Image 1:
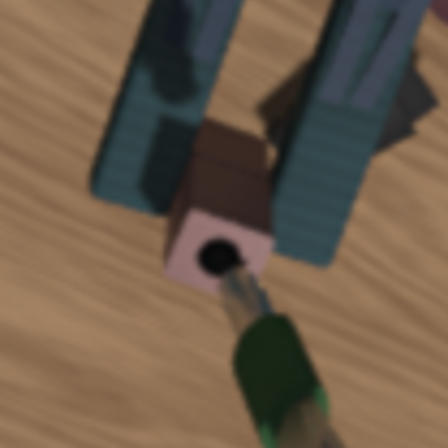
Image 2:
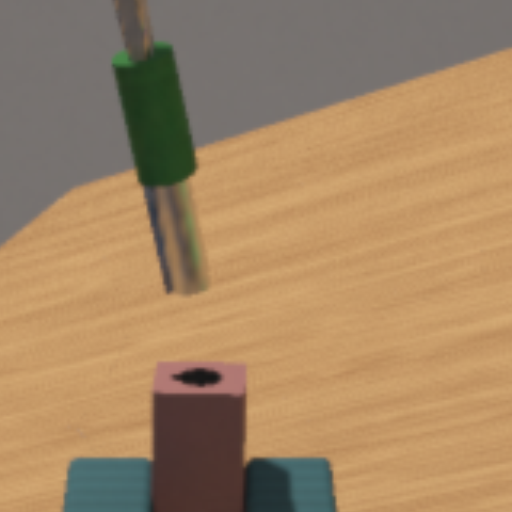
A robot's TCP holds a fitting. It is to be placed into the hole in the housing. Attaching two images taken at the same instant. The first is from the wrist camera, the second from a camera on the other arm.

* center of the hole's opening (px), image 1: [218, 257]
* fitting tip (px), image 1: [237, 285]
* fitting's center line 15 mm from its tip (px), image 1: [274, 372]
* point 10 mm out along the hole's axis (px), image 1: [219, 307]
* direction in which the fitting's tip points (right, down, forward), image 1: [-0.27, -0.39, 0.88]
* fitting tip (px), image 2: [192, 287]
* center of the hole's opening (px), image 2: [200, 377]
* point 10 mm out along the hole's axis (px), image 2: [200, 279]
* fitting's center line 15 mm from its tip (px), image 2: [159, 136]
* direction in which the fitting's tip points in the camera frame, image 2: [0.20, 0.94, 0.27]
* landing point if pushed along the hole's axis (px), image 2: [192, 389]
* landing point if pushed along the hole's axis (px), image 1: [235, 235]
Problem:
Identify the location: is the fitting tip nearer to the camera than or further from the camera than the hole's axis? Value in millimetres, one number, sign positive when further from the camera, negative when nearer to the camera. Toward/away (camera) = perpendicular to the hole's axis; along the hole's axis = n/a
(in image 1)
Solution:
-2
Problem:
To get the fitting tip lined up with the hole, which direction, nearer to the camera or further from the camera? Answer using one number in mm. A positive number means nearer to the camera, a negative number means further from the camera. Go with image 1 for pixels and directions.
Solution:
-2
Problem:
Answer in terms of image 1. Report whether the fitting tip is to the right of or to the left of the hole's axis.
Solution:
right
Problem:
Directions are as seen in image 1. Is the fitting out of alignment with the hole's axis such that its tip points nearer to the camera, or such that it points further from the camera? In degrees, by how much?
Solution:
2° nearer
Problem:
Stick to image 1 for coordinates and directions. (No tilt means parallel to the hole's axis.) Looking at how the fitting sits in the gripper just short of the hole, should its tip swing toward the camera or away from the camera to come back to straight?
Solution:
Its tip should swing 2° away from the camera.
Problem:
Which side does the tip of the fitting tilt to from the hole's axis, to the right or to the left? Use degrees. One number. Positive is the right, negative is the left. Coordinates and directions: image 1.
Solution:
-11
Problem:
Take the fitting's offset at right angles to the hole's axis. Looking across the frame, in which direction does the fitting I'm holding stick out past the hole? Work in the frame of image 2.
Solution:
To the left.
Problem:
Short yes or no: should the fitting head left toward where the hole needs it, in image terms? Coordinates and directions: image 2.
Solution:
No
